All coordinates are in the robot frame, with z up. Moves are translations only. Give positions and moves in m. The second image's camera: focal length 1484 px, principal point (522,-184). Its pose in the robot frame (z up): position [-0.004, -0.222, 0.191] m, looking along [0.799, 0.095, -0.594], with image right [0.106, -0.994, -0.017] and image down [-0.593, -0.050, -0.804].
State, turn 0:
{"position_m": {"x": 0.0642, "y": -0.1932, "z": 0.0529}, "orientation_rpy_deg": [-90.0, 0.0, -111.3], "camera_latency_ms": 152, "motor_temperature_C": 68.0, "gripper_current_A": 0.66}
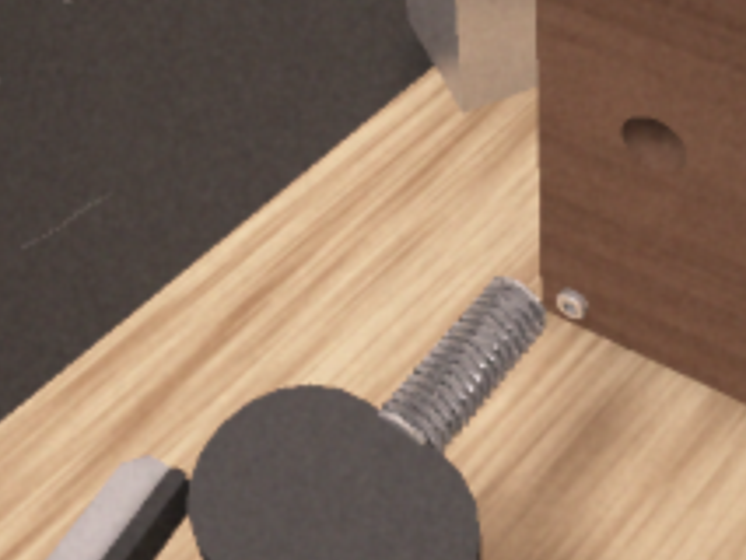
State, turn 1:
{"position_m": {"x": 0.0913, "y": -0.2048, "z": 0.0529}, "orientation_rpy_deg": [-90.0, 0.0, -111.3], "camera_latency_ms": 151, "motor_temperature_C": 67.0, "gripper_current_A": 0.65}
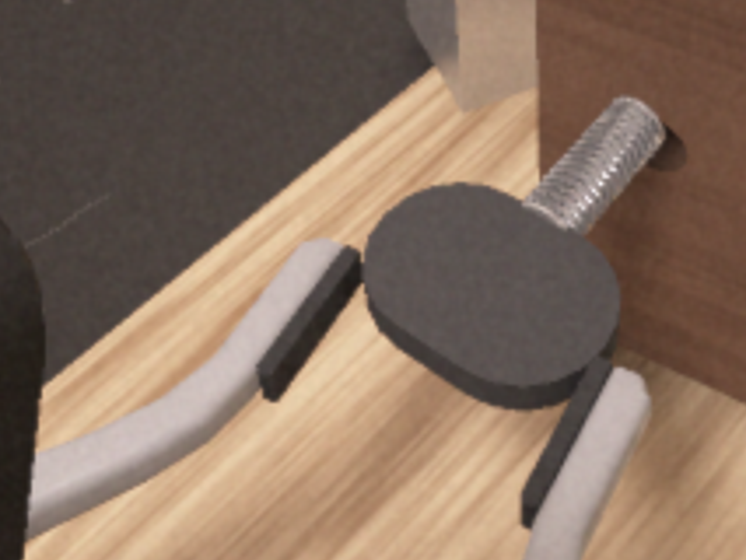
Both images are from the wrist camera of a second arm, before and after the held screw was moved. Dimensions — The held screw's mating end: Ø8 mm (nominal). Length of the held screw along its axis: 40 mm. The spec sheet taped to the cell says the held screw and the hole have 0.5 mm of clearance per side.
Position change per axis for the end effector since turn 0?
{"x": 0.0271, "y": -0.0116, "z": 0.0000}
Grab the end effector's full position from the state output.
{"x": 0.0913, "y": -0.2048, "z": 0.0529}
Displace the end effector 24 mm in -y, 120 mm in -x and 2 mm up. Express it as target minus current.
{"x": -0.1200, "y": -0.0240, "z": 0.0020}
